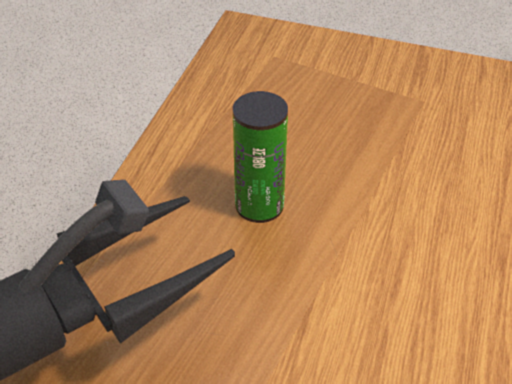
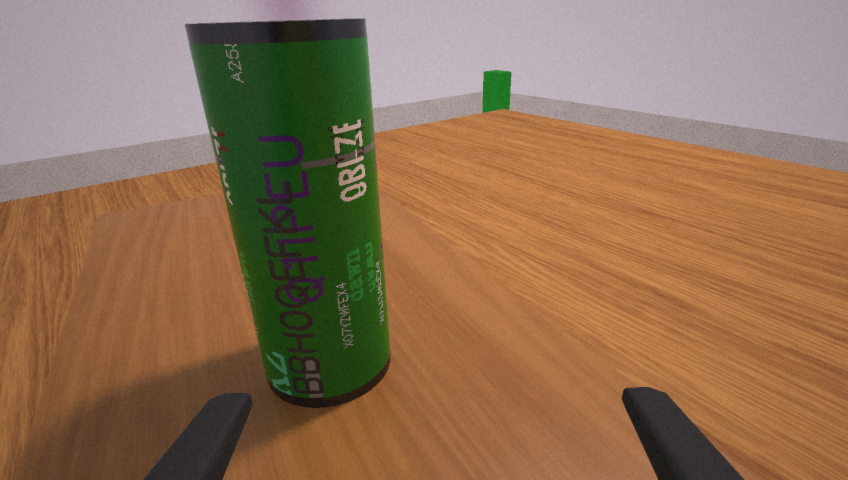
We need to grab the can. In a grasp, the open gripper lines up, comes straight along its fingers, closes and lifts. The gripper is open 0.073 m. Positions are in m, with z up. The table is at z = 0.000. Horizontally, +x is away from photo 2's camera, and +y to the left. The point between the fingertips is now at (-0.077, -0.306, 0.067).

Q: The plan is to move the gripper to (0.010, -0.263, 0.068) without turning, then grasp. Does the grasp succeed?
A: Yes

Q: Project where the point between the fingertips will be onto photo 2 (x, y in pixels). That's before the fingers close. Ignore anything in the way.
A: (312, 220)

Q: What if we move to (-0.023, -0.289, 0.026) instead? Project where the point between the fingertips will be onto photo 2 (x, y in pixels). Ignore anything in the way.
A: (382, 367)

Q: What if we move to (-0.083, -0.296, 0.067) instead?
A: (381, 419)

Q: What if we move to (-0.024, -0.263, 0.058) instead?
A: (294, 292)

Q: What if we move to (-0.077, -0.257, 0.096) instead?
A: (144, 276)
